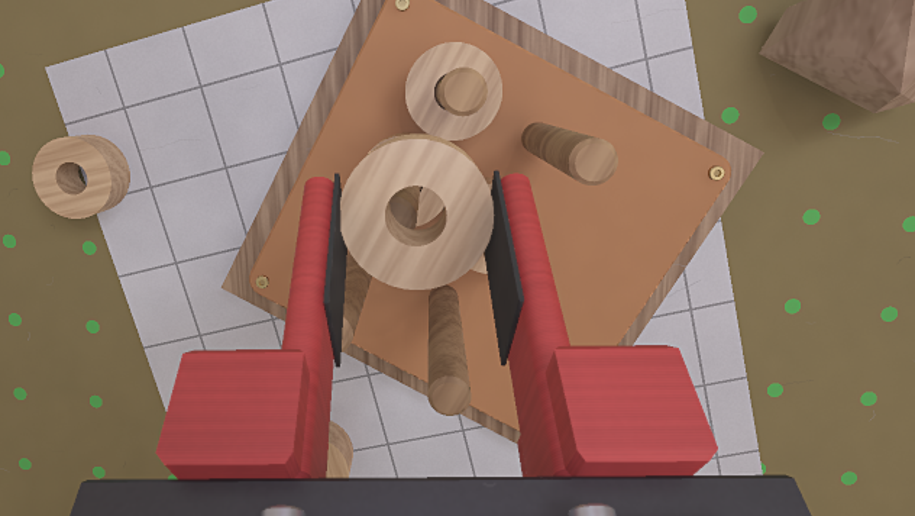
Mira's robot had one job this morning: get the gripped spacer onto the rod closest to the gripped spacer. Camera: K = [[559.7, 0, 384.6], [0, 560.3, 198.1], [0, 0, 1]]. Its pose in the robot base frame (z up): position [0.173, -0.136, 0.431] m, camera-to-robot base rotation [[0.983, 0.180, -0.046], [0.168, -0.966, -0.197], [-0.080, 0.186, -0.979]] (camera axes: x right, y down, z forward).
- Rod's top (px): [393, 220]
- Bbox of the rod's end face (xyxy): [375, 202, 411, 237]
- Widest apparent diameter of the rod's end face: 36 px
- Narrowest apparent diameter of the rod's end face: 35 px
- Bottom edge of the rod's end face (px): [393, 237]
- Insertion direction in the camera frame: [0.08, -0.19, 0.98]
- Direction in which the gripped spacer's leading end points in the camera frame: [0.08, -0.19, 0.98]
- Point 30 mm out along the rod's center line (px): [381, 260]
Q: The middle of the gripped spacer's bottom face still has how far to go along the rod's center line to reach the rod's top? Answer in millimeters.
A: Hard to tell from nearly end-on: roughly 2 to 15 mm. A look from the side would help.
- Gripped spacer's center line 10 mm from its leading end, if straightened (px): [416, 213]
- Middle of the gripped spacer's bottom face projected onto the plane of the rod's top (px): [417, 199]
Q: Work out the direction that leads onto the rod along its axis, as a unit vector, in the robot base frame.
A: [0.00, 0.00, -1.00]
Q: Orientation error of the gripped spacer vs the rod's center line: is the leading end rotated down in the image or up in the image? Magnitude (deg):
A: 0°
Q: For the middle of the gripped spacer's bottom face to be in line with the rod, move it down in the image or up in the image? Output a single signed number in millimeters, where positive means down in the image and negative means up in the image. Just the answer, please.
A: 5
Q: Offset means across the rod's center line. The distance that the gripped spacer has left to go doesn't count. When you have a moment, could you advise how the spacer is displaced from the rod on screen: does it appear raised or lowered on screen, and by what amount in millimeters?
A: Raised, 5 mm
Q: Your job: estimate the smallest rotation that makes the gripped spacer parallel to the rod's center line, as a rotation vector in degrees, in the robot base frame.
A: [0, 0, 0]
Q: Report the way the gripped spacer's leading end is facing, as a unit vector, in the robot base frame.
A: [0.00, 0.00, -1.00]
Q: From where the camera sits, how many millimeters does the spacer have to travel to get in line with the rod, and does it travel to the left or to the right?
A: 5 mm, to the left
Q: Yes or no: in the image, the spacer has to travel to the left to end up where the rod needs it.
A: Yes
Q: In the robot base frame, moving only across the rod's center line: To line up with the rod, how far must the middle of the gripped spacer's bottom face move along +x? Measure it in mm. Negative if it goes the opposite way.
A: -4
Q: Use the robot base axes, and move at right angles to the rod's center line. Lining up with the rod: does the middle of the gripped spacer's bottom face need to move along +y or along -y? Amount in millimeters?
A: -y, 5 mm
